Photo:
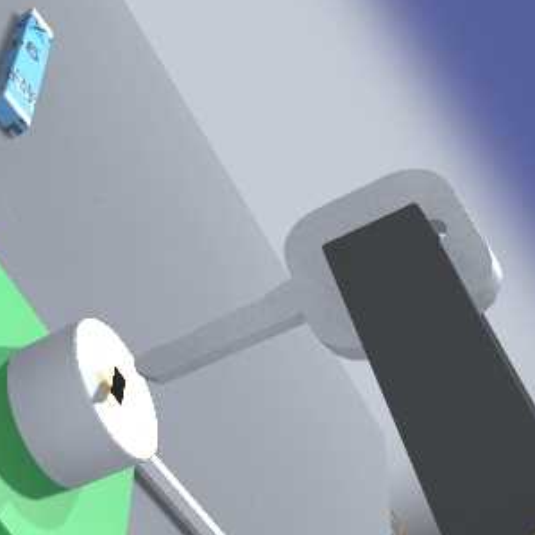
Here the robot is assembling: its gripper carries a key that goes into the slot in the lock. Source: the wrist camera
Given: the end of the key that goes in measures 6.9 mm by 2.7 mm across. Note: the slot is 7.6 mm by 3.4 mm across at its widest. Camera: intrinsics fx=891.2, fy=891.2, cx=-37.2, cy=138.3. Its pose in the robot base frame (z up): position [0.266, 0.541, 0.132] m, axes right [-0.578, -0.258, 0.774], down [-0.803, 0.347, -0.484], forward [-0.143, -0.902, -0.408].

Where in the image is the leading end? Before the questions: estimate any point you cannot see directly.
(138, 369)
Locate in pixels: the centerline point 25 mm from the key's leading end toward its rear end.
(276, 309)
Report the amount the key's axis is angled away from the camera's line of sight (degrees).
68.8
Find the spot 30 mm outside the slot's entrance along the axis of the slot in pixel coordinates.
(281, 313)
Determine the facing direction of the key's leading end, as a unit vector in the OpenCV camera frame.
[-0.77, 0.48, 0.41]
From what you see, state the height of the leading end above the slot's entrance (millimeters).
5
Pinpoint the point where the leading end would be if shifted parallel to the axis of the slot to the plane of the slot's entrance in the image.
(115, 380)
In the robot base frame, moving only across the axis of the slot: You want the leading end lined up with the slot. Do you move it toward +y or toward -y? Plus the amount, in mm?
1 mm +y
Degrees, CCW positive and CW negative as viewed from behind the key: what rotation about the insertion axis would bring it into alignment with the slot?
-24.1°
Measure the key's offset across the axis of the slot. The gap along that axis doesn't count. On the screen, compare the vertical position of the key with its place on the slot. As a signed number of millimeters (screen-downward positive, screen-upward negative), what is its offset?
-1 mm
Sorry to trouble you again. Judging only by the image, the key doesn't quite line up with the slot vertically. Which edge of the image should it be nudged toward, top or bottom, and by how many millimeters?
Bottom, 1 mm
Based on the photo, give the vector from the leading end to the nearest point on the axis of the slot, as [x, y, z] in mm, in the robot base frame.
[-0.8, 0.7, 0.0]
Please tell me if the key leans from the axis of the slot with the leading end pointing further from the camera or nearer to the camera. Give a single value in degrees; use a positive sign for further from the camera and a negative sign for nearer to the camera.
0.0
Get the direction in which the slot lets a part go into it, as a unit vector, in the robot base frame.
[0.00, 0.00, -1.00]
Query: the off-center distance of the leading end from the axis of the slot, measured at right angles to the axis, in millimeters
1
